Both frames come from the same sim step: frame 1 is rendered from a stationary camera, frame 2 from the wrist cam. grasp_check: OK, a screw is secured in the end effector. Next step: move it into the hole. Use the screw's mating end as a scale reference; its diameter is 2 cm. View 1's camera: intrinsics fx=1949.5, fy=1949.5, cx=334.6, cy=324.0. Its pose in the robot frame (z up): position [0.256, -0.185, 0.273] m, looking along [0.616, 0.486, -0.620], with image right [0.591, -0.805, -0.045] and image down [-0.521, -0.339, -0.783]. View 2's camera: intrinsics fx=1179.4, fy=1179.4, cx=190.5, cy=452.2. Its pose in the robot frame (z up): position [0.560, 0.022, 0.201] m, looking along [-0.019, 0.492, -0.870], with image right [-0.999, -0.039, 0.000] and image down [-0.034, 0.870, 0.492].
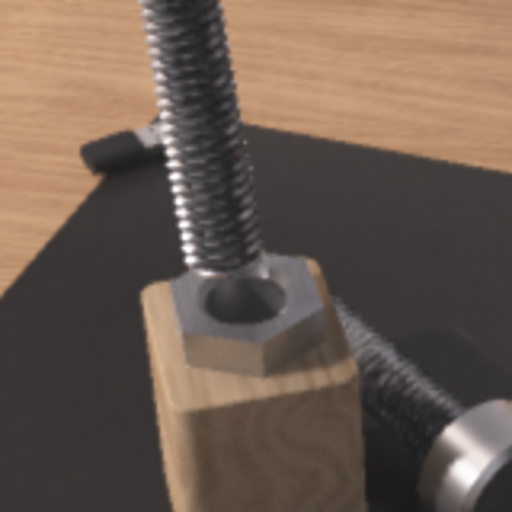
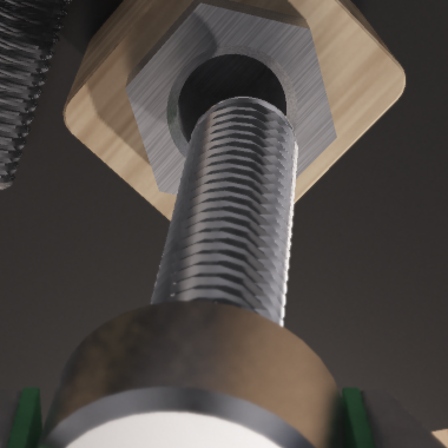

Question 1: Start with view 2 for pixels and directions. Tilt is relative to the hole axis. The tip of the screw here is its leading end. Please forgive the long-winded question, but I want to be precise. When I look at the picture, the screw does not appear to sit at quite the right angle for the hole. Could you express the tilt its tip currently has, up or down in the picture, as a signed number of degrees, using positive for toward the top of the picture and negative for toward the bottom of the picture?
+10°
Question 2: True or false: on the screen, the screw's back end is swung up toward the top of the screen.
False
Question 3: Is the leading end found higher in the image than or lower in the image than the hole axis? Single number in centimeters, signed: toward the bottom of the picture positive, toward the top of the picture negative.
0.3
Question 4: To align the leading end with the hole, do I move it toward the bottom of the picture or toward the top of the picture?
up
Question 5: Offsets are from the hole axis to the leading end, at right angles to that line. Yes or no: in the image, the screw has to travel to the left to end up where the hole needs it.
Yes
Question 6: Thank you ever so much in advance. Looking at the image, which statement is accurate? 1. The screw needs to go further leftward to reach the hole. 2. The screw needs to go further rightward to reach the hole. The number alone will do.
1
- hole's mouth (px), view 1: [245, 294]
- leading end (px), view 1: [226, 261]
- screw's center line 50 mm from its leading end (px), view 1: [193, 73]
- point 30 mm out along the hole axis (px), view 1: [236, 197]
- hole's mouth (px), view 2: [232, 113]
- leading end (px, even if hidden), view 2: [244, 145]
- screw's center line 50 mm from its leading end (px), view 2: [220, 290]
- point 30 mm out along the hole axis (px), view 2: [237, 156]
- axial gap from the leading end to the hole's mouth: 1.0 cm
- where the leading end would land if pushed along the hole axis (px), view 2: [242, 131]
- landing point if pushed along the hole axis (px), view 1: [229, 294]
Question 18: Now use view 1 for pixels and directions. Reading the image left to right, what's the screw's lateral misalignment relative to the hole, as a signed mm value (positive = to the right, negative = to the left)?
-4 mm
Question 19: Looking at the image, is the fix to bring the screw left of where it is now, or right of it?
The fix is to bring it right.
